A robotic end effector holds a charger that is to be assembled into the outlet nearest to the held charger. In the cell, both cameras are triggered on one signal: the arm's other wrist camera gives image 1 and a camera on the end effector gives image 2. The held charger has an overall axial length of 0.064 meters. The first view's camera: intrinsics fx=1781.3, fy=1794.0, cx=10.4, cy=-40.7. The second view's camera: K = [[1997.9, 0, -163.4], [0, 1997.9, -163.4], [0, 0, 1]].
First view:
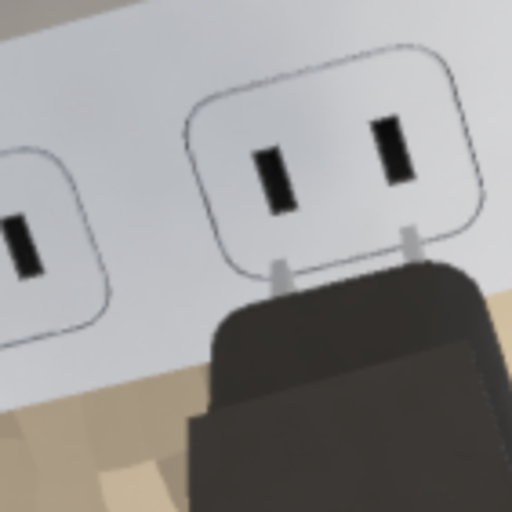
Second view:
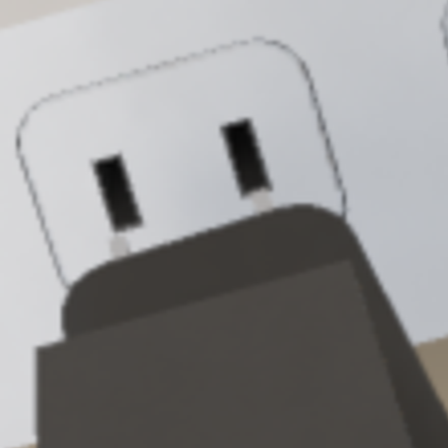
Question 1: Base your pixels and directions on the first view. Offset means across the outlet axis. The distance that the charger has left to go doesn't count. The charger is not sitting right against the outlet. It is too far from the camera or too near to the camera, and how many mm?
Too far from the camera, by 2 mm.
